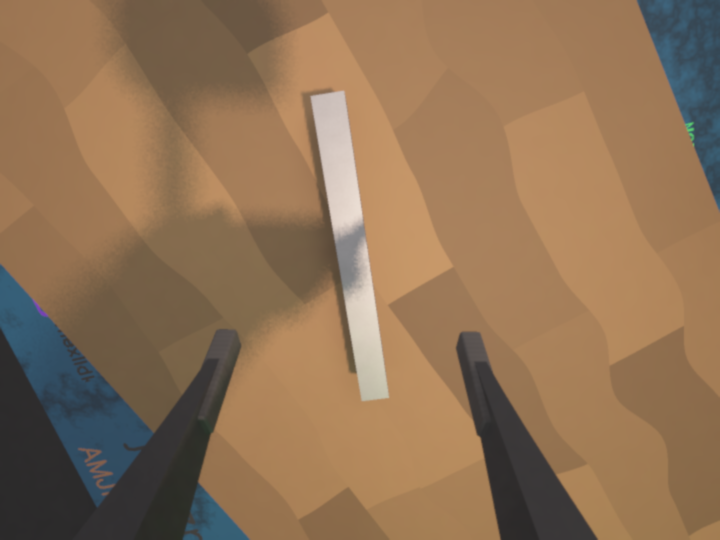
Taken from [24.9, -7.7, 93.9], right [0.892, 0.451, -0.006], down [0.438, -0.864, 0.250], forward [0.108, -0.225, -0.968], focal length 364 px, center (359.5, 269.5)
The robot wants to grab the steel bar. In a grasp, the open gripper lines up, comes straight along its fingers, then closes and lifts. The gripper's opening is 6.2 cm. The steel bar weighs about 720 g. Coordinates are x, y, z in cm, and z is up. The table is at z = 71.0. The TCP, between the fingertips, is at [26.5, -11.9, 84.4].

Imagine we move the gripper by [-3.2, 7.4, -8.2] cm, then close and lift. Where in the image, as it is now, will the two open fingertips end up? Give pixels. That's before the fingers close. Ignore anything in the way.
[295, 92] and [434, 93]

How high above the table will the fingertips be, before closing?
5.2 cm

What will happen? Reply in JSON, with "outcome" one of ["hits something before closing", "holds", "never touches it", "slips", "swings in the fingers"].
{"outcome": "never touches it"}
